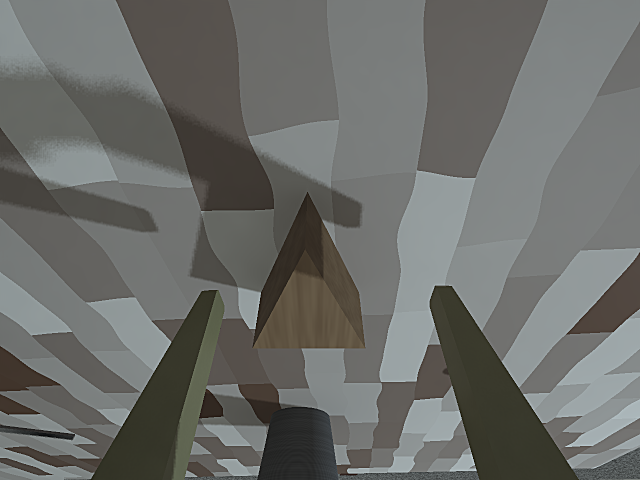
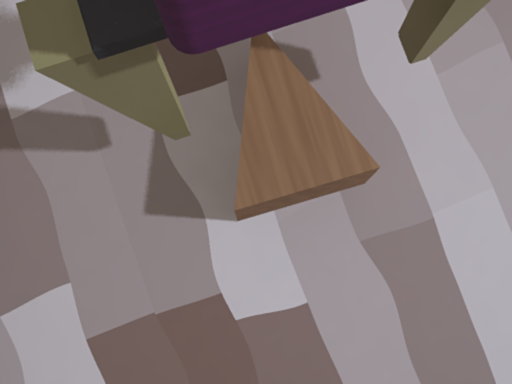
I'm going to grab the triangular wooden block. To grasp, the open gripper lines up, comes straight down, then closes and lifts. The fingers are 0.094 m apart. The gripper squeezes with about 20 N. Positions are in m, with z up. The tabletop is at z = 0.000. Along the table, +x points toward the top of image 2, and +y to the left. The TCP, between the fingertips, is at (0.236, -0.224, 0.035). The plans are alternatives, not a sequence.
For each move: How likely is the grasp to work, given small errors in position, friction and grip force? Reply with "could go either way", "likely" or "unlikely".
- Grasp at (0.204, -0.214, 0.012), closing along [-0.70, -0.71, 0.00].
could go either way
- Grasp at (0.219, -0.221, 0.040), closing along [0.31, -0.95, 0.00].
unlikely
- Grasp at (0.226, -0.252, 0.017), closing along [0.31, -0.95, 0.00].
unlikely
